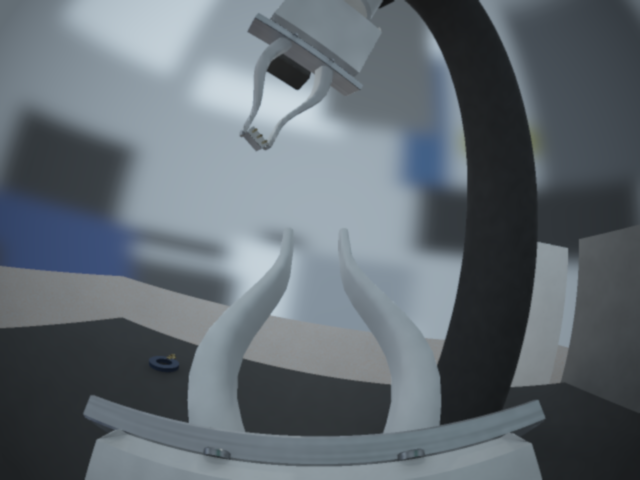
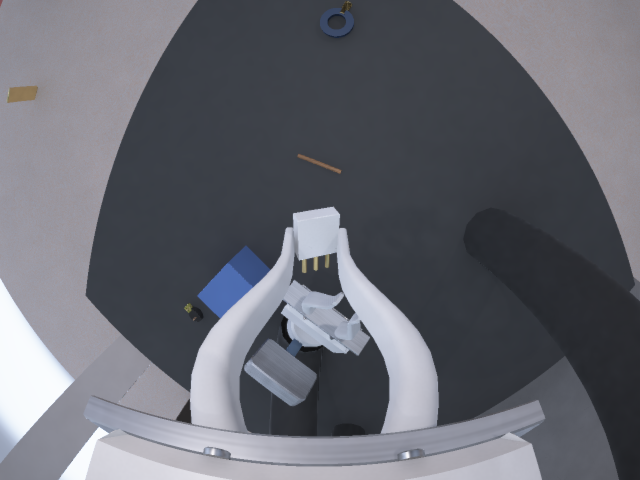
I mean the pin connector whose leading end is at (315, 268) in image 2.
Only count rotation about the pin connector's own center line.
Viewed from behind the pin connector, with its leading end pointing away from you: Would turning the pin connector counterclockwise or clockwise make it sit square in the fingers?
Clockwise
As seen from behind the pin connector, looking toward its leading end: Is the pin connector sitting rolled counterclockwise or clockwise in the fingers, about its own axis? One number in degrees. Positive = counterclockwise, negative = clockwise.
20
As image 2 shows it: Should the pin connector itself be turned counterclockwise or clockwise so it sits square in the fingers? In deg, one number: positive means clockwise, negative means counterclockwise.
20
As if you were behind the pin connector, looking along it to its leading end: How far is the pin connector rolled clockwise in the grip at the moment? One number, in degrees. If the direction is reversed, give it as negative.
-20
